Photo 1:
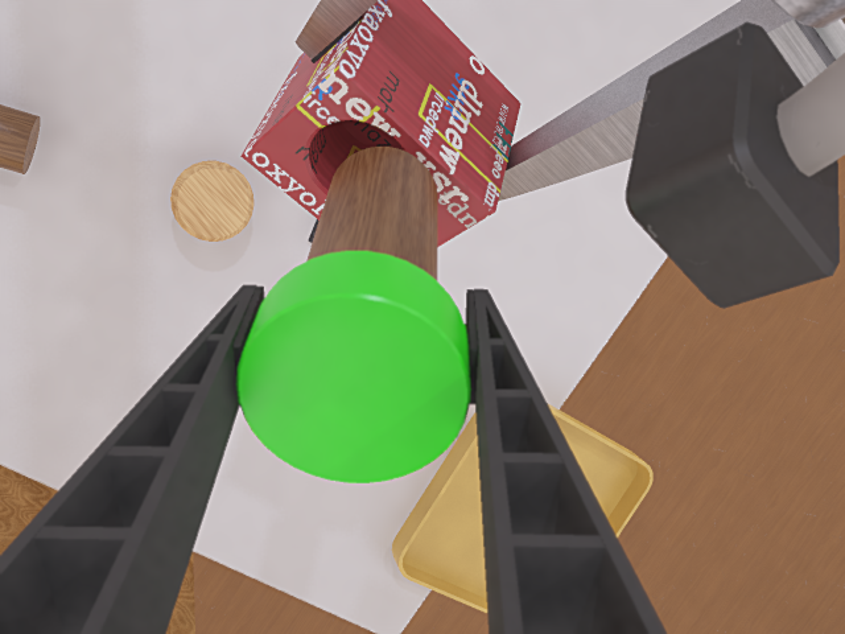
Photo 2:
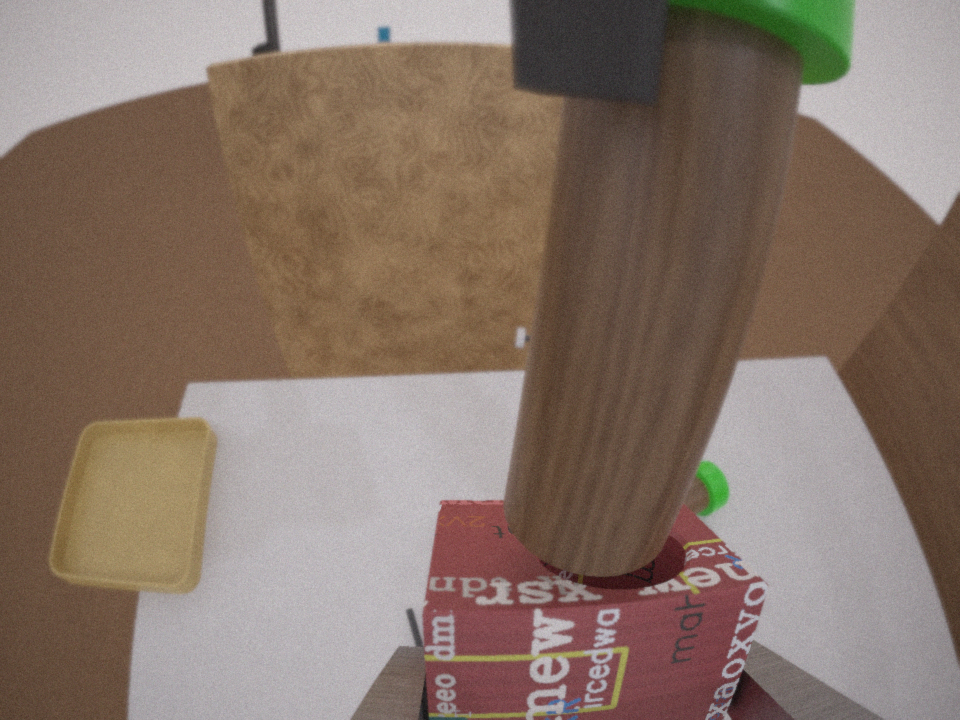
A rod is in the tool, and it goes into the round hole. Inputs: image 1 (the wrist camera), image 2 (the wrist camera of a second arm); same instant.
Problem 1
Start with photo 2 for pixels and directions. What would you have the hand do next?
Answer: Tilt the rod's tail end 10° left and 19° to the far side, pivoting on its tip. Move the rod 5 mm right and 8 mm to the far side. Then slide it straight in.
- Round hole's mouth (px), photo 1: (359, 167)
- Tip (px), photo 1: (383, 199)
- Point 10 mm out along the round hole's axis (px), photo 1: (349, 189)
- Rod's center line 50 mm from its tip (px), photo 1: (370, 284)
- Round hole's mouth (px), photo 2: (612, 546)
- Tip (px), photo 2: (587, 510)
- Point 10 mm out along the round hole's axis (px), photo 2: (617, 501)
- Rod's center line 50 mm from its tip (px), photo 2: (660, 226)
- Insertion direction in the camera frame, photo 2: [-0.01, 0.99, 0.11]
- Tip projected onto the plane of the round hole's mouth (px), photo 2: (582, 564)
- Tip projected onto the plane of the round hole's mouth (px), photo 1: (393, 173)
